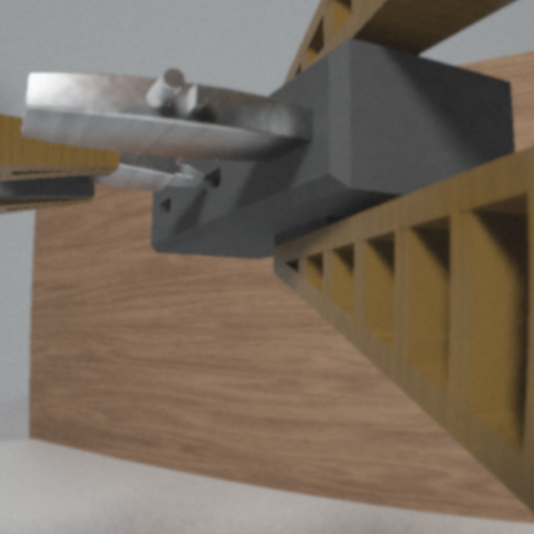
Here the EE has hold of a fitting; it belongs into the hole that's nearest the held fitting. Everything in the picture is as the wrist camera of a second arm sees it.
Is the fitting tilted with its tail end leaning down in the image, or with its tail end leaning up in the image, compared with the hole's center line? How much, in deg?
up, 6°
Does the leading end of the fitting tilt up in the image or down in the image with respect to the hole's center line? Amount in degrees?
down, 6°
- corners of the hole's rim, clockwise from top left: (203, 177), (221, 166), (220, 185), (202, 194)
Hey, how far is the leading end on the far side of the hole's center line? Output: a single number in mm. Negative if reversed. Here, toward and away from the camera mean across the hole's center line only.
1.9
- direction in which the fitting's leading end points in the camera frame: [0.94, 0.16, 0.28]
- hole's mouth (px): (211, 181)
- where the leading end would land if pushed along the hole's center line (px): (208, 180)
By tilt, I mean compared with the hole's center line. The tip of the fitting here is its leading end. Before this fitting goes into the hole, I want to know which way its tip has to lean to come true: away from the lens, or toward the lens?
Away from the lens
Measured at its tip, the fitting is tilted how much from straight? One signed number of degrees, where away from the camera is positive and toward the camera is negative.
-5°
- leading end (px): (199, 180)
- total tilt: 8°
